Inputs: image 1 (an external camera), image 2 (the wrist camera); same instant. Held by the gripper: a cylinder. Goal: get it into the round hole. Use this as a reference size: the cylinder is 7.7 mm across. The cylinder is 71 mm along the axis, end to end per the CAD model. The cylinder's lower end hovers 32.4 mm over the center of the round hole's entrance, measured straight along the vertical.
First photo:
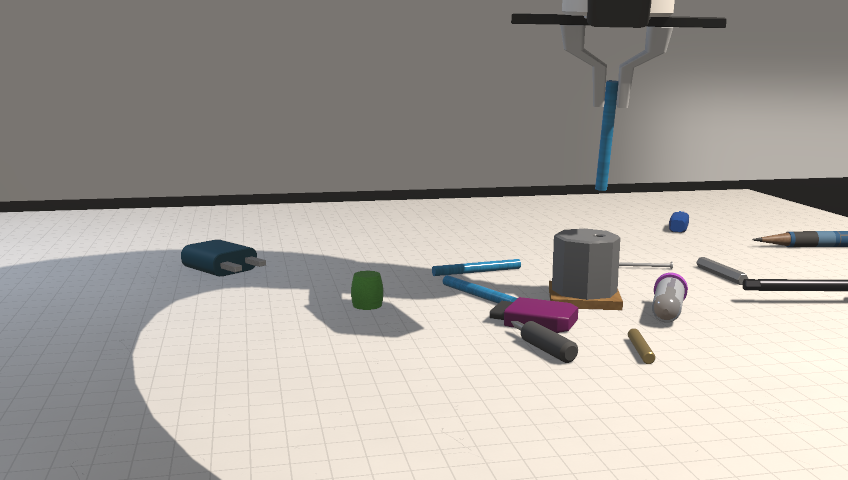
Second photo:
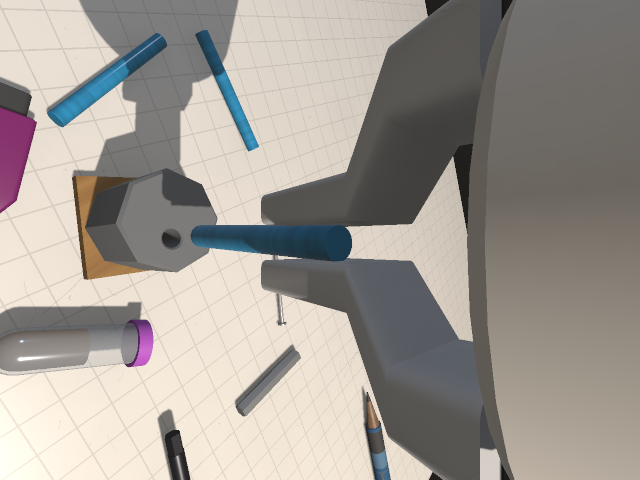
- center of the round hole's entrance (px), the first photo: (598, 235)
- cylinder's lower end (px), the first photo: (601, 188)
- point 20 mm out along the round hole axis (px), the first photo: (599, 206)
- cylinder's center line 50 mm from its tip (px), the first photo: (609, 113)
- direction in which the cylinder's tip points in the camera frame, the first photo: [-0.04, 0.94, 0.35]
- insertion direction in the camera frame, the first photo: [-0.01, 0.97, 0.22]
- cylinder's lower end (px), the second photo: (201, 236)
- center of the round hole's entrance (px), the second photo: (172, 238)
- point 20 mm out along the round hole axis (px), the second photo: (196, 236)
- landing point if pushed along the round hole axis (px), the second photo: (160, 238)
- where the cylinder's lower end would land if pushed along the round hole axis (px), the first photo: (598, 236)
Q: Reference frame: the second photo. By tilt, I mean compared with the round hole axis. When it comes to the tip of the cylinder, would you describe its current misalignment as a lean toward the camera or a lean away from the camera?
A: Away
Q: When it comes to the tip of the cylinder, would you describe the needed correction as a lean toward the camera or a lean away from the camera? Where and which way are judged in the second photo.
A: Toward
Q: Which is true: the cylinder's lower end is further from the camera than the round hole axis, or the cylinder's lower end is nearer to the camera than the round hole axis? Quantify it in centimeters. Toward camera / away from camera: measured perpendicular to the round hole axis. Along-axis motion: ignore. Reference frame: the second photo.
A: nearer, 0.52 cm
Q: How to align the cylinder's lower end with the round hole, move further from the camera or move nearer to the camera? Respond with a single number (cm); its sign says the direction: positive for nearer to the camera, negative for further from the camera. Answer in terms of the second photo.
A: -0.52
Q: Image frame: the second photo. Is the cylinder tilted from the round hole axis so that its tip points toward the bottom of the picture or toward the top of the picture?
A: up
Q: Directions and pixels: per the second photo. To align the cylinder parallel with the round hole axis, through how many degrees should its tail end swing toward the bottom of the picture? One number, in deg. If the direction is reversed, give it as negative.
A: -3
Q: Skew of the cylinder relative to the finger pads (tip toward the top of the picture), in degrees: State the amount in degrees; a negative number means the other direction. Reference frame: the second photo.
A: +2
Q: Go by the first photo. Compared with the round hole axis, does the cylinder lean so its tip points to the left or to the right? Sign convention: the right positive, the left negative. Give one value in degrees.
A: -3
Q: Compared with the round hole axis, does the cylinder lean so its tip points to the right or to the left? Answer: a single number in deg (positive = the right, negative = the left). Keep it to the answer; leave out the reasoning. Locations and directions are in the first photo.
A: -3
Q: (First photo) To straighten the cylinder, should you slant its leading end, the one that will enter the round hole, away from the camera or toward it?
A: toward
